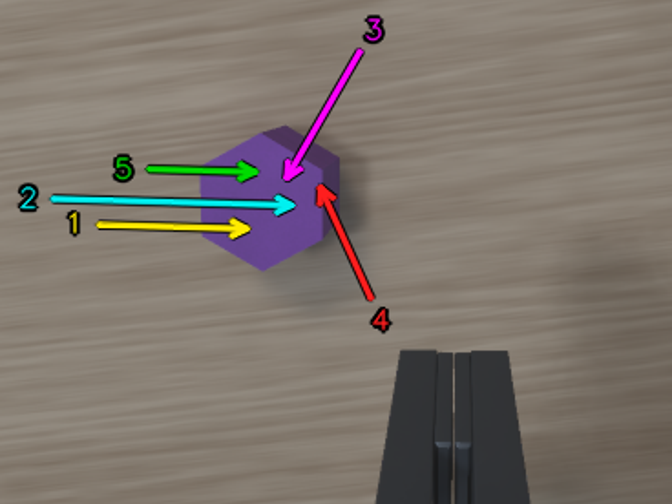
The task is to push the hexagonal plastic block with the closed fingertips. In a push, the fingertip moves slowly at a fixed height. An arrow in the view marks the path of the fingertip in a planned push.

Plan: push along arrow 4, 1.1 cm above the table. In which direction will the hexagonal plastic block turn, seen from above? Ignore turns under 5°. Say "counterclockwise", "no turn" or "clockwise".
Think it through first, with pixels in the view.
The push goes from (370, 298) to (320, 187).
In the view, it goes mostly up.
The center of mass is at (274, 194).
The push's line passes right of the center of mass.
Pushing up, right of the center of mass, turns it counterclockwise.
Answer: counterclockwise
